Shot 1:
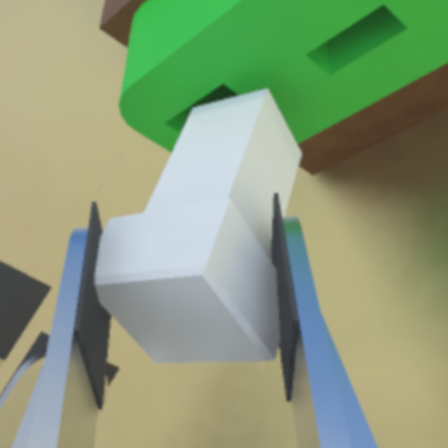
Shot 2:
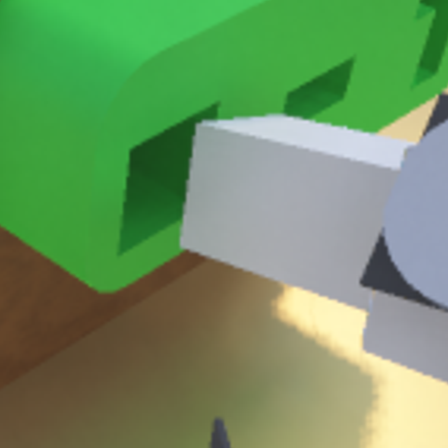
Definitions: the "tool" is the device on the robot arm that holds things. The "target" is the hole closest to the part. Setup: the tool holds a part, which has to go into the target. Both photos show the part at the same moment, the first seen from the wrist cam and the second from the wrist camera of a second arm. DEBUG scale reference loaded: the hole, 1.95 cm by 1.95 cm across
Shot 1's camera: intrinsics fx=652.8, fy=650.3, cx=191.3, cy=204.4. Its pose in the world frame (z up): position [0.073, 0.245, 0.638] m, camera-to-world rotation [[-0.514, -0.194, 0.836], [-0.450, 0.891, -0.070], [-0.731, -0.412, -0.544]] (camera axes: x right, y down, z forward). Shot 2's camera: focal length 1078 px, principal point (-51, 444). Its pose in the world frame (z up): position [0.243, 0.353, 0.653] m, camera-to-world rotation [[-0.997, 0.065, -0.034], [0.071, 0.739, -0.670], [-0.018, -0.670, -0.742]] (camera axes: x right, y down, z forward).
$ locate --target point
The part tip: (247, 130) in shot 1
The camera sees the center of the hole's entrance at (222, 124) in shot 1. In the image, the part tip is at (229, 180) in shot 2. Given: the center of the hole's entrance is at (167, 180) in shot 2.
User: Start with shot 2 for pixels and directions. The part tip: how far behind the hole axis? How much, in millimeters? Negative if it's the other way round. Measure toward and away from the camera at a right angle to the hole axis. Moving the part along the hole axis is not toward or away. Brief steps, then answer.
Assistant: Shot 2: leading end at (229, 180), hole at (167, 180)
Shot 1: leading end at (247, 130), hole at (222, 124)
Let g be the gap along the axis, d the offset away from shot 2's camera, and s the offset downward in shot 2
s ≈ -4.5 mm
In shot 2 it looks 8.3 mm out along the axis: 0.86 g + 0.5 d + 0.01 s = 8.3
In shot 1 it looks 5.5 mm across the axis (right is positive): 0.99 d + 0.13 s = 5.5
Solving: g = 6.1 mm, d = 6.1 mm
Answer: +6.1

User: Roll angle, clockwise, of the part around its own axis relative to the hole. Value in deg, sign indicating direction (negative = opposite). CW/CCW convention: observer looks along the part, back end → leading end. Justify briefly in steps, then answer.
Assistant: Across its leading end, its midline runs from (220, 239) to (239, 118)
Matched to the hole, that would run from (231, 234) to (227, 122)
So it's rolled about 16° clockwise
Answer: +16

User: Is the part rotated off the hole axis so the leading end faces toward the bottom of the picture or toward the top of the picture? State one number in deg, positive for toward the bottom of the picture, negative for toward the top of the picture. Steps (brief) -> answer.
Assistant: Leading end at (229, 180)
20 mm back along its center line: (337, 210)
If it were straight, that would be at (337, 239)
The difference has a component of 25.4 px toward the top of the picture
At about 7.41 px/mm, that's 25.4 / 7.41 = 3.4 mm
Its back end leans asin(3.4 / 20) = 10° that way, so its leading end points toward the bottom of the picture
Answer: +10

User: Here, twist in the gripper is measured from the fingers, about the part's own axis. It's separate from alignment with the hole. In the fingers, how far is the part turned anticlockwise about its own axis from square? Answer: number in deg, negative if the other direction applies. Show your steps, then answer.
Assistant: Across its leading end, its midline runs from (220, 239) to (239, 118)
Square in the fingers, that would run from (203, 236) to (256, 123)
So it's rolled about 27° anticlockwise
Answer: +27

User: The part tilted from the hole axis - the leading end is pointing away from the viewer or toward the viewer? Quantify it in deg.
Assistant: 12° away

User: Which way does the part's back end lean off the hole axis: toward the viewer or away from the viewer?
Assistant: toward
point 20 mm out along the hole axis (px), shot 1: (219, 194)
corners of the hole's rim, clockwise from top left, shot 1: (164, 123), (223, 83), (282, 126), (222, 160)
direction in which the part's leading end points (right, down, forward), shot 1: [0.29, -0.71, 0.64]
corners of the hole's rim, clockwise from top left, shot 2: (130, 148), (219, 100), (199, 208), (117, 257)
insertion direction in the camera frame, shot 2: [-0.64, -0.56, 0.52]
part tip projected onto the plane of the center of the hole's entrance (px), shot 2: (200, 163)
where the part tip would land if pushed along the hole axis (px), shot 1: (247, 110)

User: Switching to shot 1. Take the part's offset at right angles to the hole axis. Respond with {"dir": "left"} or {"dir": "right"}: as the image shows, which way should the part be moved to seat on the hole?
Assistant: {"dir": "left"}

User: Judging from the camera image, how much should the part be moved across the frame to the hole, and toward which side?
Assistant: 5.7 mm toward the left
